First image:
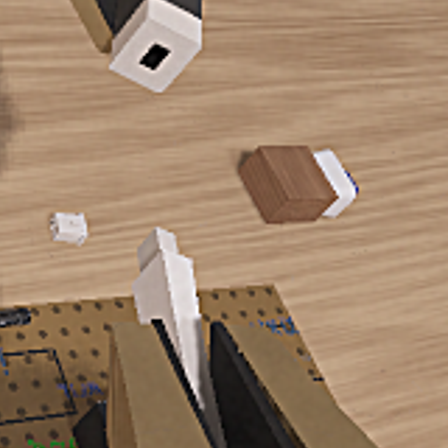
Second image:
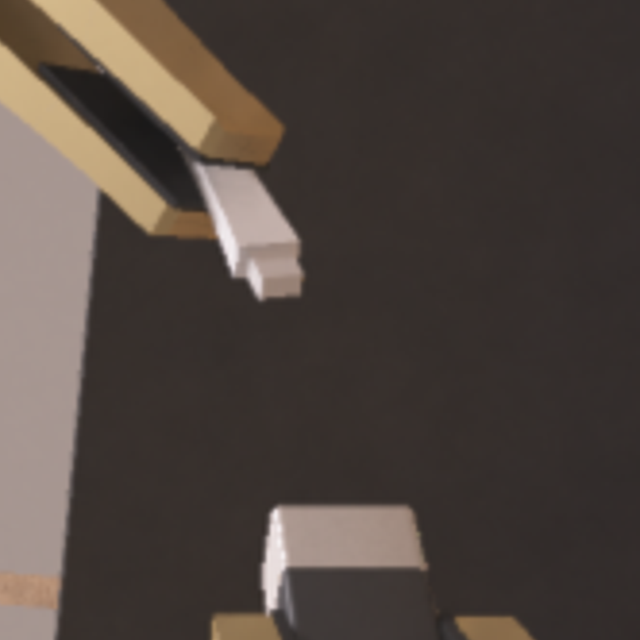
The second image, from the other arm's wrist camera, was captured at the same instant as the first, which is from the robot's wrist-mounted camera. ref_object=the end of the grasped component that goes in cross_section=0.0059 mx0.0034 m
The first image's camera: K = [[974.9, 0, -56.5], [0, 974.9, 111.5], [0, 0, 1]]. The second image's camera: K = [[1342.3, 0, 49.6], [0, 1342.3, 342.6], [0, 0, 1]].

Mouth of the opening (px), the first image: (154, 56)
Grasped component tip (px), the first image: (154, 241)
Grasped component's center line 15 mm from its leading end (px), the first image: (167, 310)
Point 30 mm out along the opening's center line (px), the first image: (146, 161)
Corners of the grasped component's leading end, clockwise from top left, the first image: (155, 225), (173, 233), (154, 256), (136, 249)
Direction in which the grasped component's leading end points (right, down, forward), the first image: [0.04, -0.59, 0.81]
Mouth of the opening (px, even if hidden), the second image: (335, 544)
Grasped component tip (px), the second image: (281, 286)
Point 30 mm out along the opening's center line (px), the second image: (302, 360)
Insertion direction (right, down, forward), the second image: [-0.02, 0.67, -0.75]
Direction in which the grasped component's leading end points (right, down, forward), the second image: [0.15, 0.58, -0.80]
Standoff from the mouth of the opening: 48 mm
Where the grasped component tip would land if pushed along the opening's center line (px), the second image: (328, 558)
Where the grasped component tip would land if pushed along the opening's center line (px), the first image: (165, 60)
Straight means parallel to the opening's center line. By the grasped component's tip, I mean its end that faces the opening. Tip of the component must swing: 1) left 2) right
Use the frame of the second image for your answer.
1
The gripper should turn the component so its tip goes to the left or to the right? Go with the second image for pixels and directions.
So the tip goes to the left.
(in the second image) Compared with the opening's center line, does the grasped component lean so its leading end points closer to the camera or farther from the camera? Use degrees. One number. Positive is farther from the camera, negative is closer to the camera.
-3.3
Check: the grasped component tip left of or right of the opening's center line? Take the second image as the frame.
Left
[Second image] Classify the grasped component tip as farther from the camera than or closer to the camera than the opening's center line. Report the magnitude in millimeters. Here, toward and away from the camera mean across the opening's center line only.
2 mm farther
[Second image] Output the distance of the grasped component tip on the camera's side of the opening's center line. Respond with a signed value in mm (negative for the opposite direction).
-2
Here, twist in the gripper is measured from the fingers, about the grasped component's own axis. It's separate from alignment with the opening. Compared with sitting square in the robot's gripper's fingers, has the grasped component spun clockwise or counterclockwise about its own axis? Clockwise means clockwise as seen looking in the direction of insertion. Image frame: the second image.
Clockwise
